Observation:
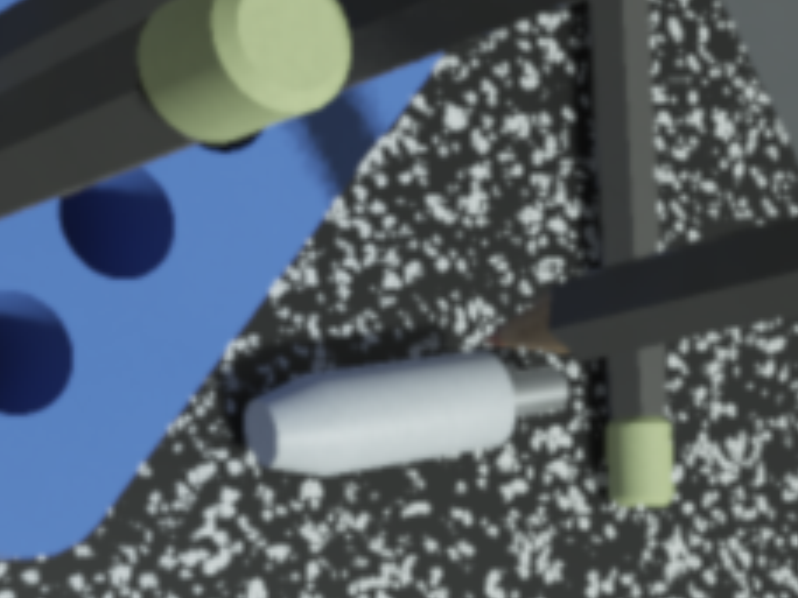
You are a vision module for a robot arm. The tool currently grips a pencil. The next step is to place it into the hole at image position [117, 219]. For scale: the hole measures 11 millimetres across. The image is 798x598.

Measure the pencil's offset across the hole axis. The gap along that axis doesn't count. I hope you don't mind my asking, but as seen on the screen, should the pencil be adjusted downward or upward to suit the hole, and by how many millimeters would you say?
Upward, 18.7 mm
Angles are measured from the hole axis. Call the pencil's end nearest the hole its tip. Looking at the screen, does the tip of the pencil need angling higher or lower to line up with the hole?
Higher
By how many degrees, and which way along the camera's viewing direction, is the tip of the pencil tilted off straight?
5° away from the camera
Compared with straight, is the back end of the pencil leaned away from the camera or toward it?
Toward the camera
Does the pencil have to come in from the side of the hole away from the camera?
Yes
